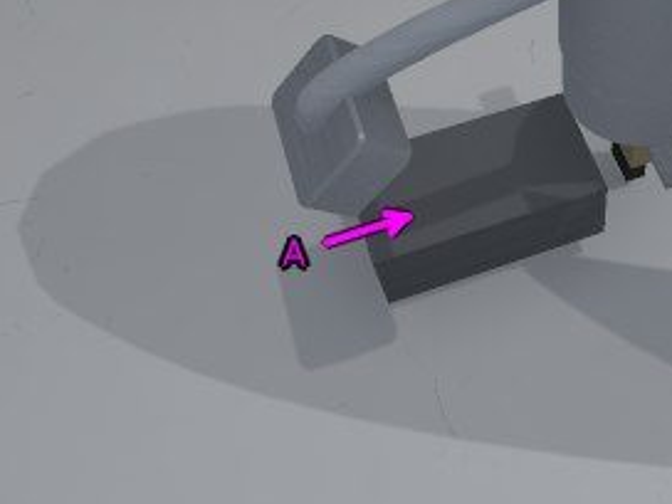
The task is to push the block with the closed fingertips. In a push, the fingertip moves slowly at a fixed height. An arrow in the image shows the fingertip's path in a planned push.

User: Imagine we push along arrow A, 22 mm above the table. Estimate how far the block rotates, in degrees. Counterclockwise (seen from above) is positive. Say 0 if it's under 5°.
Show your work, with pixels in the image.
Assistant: The push goes from [327, 242] to [407, 216].
In the image, it goes mostly right.
The center of mass is at [476, 196].
The push's line passes through the center of mass.
Pushing right, through the center of mass, slides it with almost no turn.
Answer: 0
